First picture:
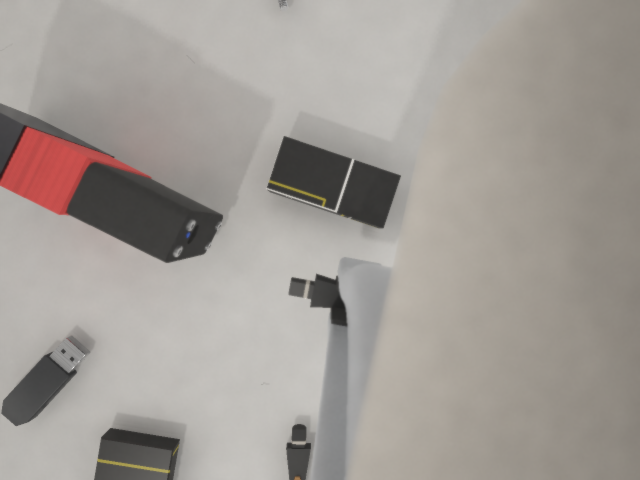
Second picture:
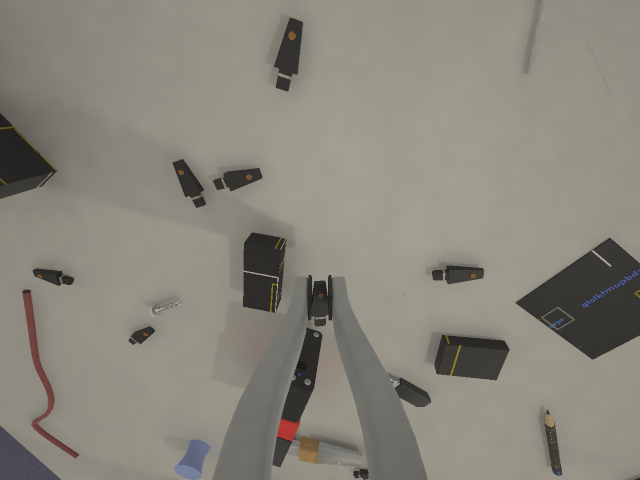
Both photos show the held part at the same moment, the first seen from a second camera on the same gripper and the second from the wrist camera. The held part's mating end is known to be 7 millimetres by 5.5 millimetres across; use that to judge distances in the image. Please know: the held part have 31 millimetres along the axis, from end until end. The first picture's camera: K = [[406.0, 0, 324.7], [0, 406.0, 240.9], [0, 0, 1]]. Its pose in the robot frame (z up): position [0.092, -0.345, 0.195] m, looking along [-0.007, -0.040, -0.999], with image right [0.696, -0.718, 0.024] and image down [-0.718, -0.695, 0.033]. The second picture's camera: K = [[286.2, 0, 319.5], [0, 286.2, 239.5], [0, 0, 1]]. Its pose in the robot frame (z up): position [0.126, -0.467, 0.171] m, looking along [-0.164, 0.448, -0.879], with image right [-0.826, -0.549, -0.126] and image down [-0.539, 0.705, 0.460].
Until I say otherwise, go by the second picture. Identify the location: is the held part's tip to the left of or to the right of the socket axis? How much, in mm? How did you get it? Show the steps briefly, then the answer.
Tip at (320, 323), socket at (301, 366)
Gap along the axis ≈ 40.7 mm
Pushed straight in, it lands at (303, 365)
Its miss has a component of 1.6 px right
Scale that way ≈ 1.49 px/mm
Offset = 1.6 / 1.49 = 1.1 mm
Answer: Right, 1.1 mm

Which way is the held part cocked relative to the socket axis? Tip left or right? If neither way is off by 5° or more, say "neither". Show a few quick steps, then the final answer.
Tip at (320, 323)
30 mm back along its center line: (320, 283)
If it were straight, that would be at (335, 286)
The difference has a component of 15.0 px left
At about 1.8 px/mm, that's 15.0 / 1.8 = 8.3 mm
Its tail end leans asin(8.3 / 30) = 16° that way, so its tip points right
Answer: Right

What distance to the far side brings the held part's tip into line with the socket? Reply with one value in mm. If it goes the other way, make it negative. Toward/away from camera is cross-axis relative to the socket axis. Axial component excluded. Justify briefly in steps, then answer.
The second picture: tip at (320, 323), socket at (301, 366)
The first picture: tip at (289, 286), socket at (193, 234)
Let g be the gap along the axis, d the offset away from the second picture's camera, and s the offset to the right in the second picture
s ≈ 1.1 mm
In the second picture it looks 25.7 mm out along the axis: 0.62 g + 0.79 d = 25.7
In the first picture it looks 39.7 mm out along the axis: 0.97 g + 0.25 d = 39.7
Solving: g = 40.8 mm, d = 0.5 mm
Answer: -0.5
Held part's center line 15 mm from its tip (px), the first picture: (328, 293)
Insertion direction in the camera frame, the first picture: [-0.89, -0.45, -0.04]
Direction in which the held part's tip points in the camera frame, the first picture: [-0.98, -0.18, -0.03]
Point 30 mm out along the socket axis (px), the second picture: (313, 335)
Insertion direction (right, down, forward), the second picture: [-0.28, 0.83, 0.48]
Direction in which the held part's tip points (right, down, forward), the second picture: [0.00, 0.89, 0.47]
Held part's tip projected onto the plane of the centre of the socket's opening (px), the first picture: (192, 237)

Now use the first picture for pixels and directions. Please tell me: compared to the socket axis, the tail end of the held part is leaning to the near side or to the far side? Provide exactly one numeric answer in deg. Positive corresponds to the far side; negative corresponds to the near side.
-3
